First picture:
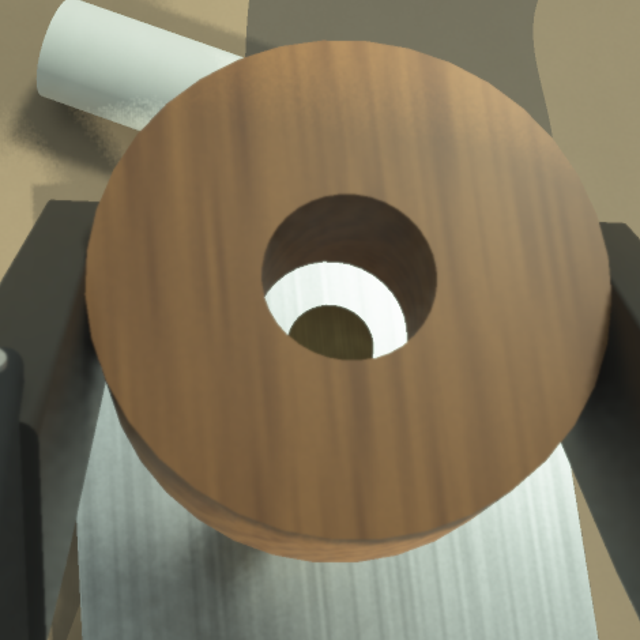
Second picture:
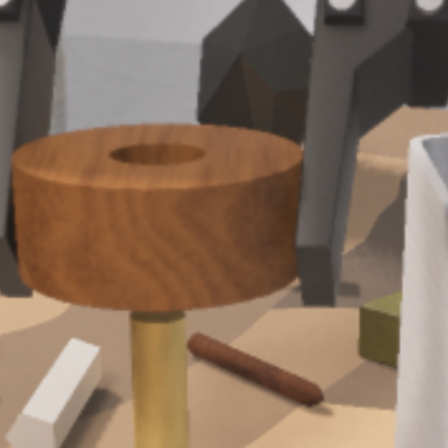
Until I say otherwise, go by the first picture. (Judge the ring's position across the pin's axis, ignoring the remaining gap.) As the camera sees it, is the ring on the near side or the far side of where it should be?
the near side
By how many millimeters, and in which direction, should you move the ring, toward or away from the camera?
1.0 mm away from the camera
